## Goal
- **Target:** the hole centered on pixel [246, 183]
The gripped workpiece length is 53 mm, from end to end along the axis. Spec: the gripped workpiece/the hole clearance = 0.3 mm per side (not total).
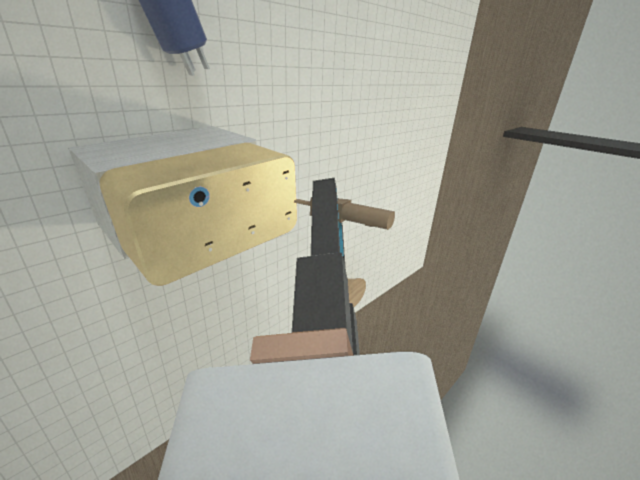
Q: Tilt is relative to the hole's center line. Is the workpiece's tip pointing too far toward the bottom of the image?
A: Yes
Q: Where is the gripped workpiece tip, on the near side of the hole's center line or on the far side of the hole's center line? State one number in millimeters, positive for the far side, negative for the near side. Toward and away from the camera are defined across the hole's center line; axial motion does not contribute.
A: +9.8
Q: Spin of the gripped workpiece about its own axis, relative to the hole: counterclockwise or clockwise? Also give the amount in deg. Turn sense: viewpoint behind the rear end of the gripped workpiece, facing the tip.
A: Can't tell exactly from this view: probably between 12° clockwise and 20° counterclockwise. A closer look or another angle would help.
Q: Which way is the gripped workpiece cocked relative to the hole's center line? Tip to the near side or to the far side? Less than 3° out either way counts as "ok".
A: near side
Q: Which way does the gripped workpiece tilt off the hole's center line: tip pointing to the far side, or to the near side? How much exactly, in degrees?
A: 13° to the near side
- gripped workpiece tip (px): (295, 200)
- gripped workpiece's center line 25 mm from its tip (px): (337, 209)
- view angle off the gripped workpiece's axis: 58°
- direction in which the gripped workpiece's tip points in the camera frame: [-0.88, -0.22, 0.43]
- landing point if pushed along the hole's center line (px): (261, 184)
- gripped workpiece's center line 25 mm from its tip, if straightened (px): (328, 215)
